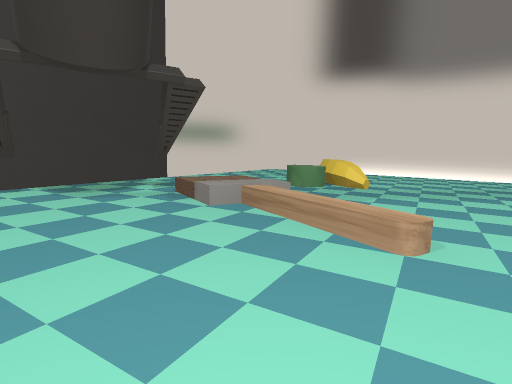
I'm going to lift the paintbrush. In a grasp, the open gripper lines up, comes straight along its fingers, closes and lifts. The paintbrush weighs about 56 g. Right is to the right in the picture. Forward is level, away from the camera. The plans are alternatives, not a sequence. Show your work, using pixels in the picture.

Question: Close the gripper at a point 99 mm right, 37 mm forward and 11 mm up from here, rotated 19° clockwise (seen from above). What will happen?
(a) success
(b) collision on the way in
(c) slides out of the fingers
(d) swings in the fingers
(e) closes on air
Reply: Open fingertips: (174, 142) and (280, 146)
Their height above the table: 40 mm
Way in: clear.
Between the pads: nothing. They close 30 mm short of it.
Answer: e

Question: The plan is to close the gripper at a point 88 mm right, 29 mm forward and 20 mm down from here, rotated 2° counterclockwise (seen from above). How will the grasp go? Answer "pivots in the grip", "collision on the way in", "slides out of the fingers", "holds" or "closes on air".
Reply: Open fingertips: (160, 182) and (260, 179)
Their height above the table: 9 mm
Way in: clear.
The fingers overlap it by 7 mm from their tips.
Width at the pads: 63 mm
Once gripped, the pads press on it head-on.
Weight: about 56 g
Center of mass: (251, 192)
The pads can hold that.
Answer: holds

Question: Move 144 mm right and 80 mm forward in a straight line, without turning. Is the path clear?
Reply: Path of the gripper's tip: (92, 155) to (277, 158)
Height above the table: 29 mm to 29 mm
Nothing is in the way.
Answer: Yes

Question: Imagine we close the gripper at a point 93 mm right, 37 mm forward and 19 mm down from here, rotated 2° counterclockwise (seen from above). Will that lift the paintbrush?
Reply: Open fingertips: (169, 180) and (265, 177)
Their height above the table: 10 mm
Way in: clear.
The fingers overlap it by 5 mm from their tips.
Width at the pads: 64 mm
Once gripped, the pads press on it head-on.
Weight: about 56 g
Center of mass: (251, 192)
The pads can hold that.
Answer: Yes.

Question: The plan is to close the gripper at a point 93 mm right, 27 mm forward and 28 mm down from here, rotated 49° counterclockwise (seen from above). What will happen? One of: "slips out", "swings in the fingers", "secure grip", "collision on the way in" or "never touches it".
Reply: Open fingertips: (199, 199) and (234, 185)
Their height above the table: 0 mm
Way in: a finger hits the paintbrush at (215, 182).
Answer: collision on the way in
